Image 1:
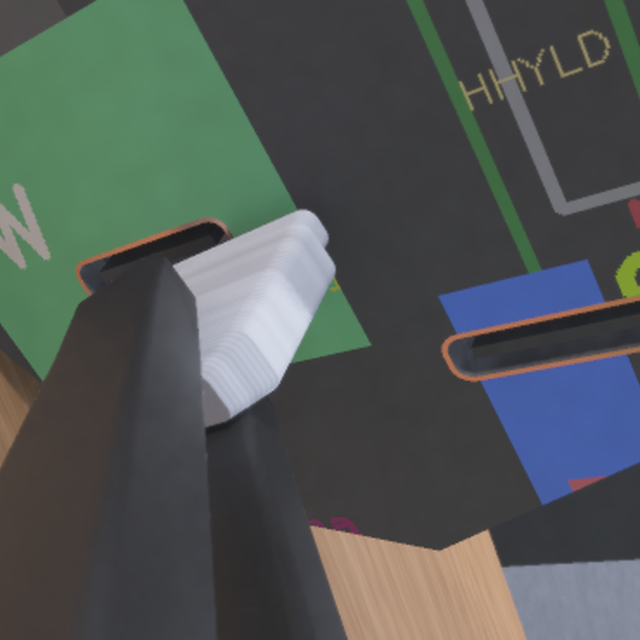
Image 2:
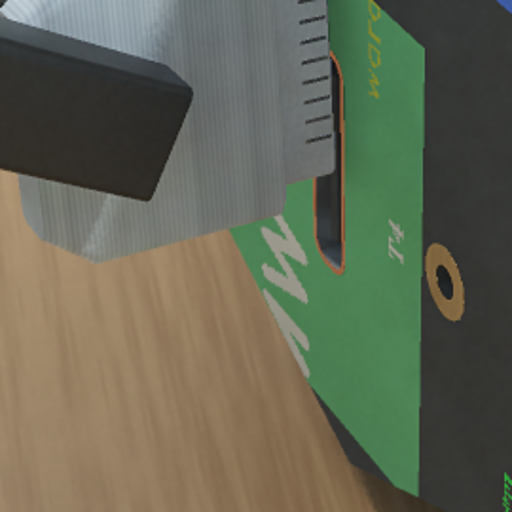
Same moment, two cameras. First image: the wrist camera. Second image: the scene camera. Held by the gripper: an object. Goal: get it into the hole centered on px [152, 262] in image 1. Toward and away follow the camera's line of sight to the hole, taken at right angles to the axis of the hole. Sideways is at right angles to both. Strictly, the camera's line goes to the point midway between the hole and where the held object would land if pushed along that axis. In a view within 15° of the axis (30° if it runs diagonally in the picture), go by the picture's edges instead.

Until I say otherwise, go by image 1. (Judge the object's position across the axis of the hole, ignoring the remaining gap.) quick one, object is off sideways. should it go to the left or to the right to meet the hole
to the left
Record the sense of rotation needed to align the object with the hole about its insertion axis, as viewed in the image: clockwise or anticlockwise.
clockwise
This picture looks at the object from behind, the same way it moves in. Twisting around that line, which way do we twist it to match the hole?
Clockwise.
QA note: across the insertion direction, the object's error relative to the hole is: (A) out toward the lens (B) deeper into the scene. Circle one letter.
A
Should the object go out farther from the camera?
Yes
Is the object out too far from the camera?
No
